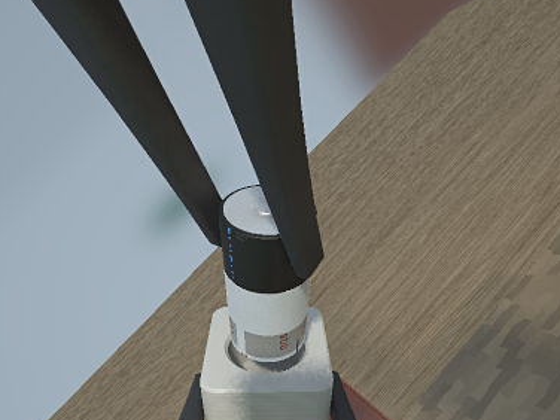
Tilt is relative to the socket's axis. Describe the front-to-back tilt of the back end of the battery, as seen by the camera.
Leaning toward the camera

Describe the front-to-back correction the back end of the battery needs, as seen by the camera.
Leaning away from the camera
